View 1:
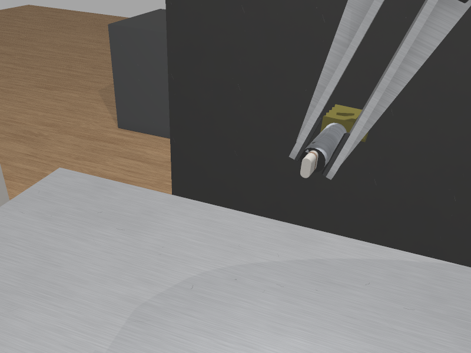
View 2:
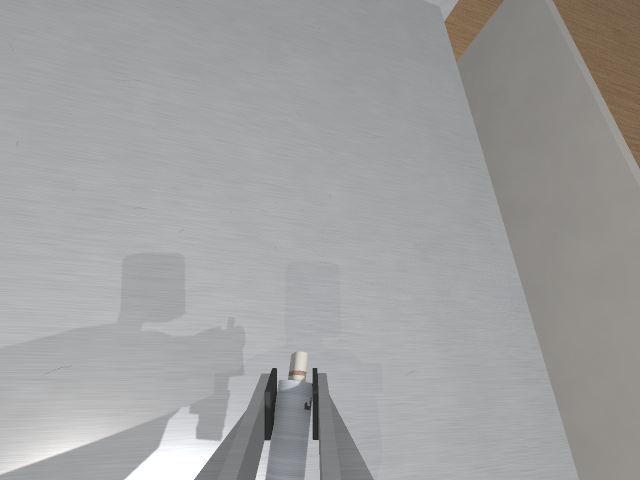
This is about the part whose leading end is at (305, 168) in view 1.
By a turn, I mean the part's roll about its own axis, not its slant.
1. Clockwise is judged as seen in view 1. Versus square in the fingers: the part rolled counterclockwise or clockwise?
counterclockwise
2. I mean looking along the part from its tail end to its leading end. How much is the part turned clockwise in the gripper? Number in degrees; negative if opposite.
+19
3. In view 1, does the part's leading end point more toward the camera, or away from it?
toward
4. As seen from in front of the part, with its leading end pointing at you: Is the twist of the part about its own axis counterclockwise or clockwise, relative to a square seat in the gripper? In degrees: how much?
counterclockwise, 19°
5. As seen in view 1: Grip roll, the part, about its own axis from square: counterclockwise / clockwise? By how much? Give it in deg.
counterclockwise, 19°
